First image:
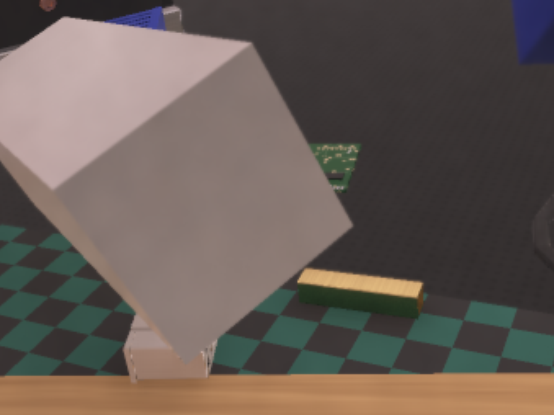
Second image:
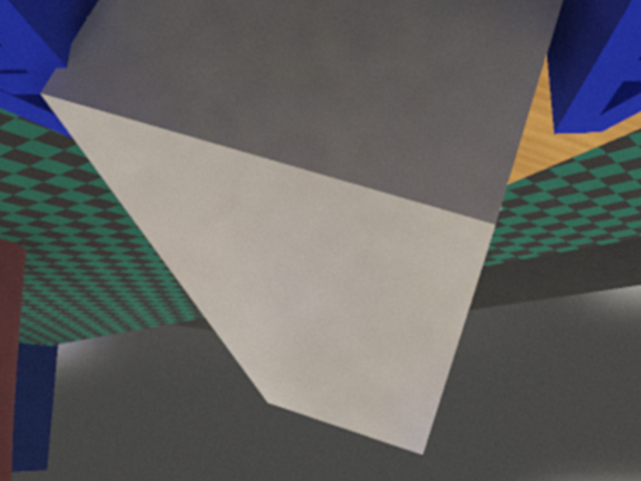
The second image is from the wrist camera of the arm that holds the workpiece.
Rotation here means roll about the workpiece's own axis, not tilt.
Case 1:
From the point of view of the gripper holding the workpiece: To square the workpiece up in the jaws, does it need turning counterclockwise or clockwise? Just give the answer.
counterclockwise
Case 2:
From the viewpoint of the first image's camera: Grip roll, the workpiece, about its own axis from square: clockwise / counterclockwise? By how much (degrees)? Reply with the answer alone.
counterclockwise, 19.7°
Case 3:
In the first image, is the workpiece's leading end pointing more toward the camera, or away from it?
toward
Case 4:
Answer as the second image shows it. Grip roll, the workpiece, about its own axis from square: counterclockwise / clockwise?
clockwise
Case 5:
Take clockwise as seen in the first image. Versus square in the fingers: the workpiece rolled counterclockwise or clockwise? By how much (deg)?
counterclockwise, 19.7°
